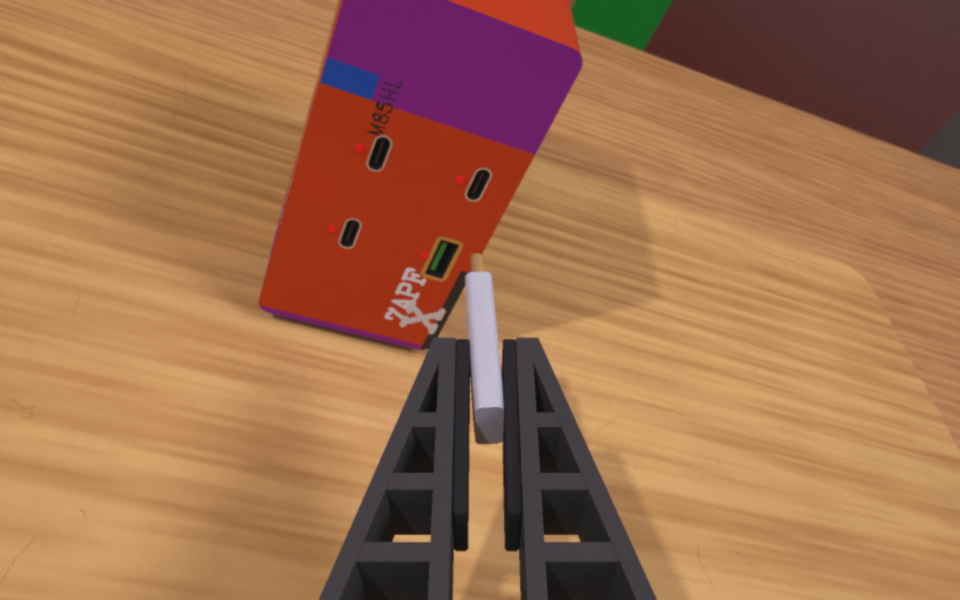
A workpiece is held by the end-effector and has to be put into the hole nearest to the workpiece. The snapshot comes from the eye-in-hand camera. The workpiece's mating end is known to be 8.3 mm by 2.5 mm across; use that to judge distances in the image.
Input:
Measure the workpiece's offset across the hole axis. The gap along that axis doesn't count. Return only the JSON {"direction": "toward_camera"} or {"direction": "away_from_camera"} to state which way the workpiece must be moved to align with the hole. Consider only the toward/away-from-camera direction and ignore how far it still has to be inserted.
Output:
{"direction": "toward_camera"}

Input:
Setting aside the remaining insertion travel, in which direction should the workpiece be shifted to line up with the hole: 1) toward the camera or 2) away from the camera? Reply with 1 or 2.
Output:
1

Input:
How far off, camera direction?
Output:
2.5 mm too far from the camera.

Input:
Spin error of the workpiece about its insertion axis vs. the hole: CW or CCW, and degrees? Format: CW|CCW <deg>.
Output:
CCW 22

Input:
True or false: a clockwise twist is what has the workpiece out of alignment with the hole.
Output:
False

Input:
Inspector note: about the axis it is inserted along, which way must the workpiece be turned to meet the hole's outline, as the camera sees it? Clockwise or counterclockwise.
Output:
clockwise

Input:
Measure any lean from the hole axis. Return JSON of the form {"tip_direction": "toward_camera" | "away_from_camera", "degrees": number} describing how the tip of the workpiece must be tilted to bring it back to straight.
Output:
{"tip_direction": "away_from_camera", "degrees": 3}

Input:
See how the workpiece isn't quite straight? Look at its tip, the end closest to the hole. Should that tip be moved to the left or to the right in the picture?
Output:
Right

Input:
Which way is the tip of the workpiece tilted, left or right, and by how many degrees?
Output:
Left, 2 degrees

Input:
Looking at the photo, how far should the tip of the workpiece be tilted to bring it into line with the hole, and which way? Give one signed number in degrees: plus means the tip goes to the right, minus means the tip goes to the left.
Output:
2°

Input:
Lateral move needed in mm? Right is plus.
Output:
0.9 mm

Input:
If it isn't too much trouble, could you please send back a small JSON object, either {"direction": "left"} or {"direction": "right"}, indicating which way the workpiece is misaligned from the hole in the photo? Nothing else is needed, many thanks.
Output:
{"direction": "left"}
